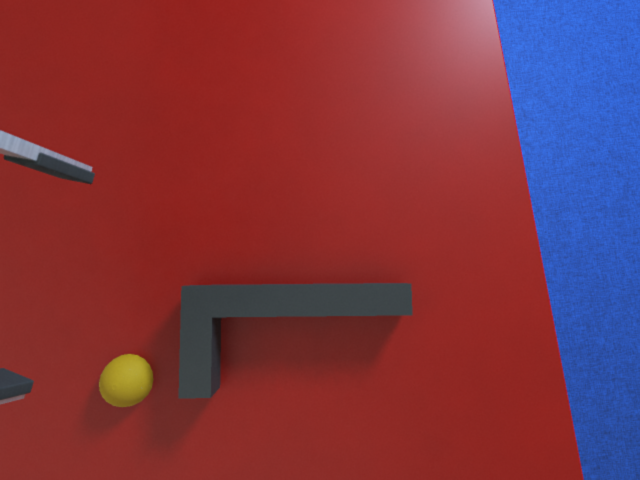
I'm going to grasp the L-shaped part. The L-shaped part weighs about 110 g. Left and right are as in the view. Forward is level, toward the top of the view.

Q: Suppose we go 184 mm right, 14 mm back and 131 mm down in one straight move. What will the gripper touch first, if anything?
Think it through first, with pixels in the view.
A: Path of the gripper's tip: [48, 275] to [373, 291]
Height above the table: 101 mm to -31 mm
After 169 mm, a finger hits the table at [292, 350].
Answer: The table
